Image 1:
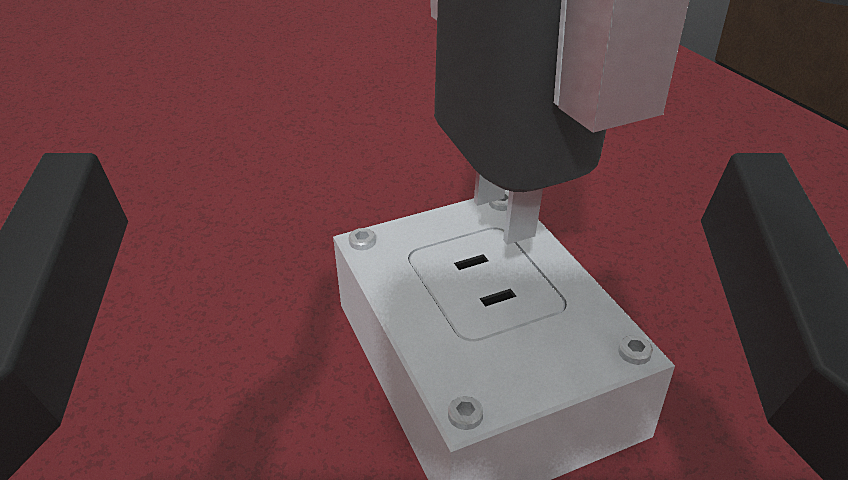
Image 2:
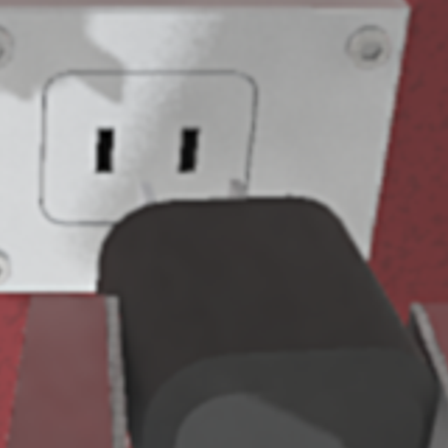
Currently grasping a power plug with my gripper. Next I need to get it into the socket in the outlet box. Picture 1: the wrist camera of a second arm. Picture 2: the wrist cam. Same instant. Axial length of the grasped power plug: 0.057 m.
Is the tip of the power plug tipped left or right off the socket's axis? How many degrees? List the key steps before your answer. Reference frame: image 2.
Tip at (187, 199)
50 mm back along its center line: (279, 417)
If it were straight, that would be at (249, 419)
The difference has a component of 29.7 px right
At about 9.22 px/mm, that's 29.7 / 9.22 = 3.2 mm
Its rear end leans asin(3.2 / 50) = 4° that way, so its tip points left
=> left, 4 degrees
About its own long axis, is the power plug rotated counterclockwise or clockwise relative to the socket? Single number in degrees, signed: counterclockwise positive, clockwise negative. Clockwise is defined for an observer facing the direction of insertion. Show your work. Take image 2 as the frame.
Across its tip, its midline runs from (137, 201) to (237, 197)
Matched to the socket, that would run from (137, 201) to (237, 197)
So it's rolled about 0°
=> 0
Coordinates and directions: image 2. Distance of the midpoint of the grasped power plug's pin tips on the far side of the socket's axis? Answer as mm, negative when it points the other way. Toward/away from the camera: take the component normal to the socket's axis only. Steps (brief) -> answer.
Image 2: tip at (187, 199), socket at (146, 150)
Image 1: tip at (503, 219), socket at (484, 279)
Let g be the gap along the axis, d the offset away from image 2's camera, and s the offset to the right in image 2
s ≈ 3.9 mm
In image 2 it looks 8.0 mm out along the axis: 0.46 g + 0.89 d - 0.02 s = 8.0
In image 1 it looks 12.1 mm out along the axis: 0.74 g - 0.48 d - 0.46 s = 12.1
Solving: g = 18.5 mm, d = -0.5 mm
=> -0.5
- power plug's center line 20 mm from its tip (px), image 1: (513, 136)
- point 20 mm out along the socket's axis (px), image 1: (488, 205)
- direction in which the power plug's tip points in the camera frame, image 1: [-0.02, 0.74, 0.67]
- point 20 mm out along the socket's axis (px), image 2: (162, 215)
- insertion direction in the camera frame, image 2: [-0.04, -0.53, 0.85]
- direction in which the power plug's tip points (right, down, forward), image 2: [-0.11, -0.53, 0.84]
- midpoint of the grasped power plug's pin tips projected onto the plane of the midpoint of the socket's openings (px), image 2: (171, 140)
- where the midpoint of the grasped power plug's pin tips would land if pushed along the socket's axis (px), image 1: (498, 287)
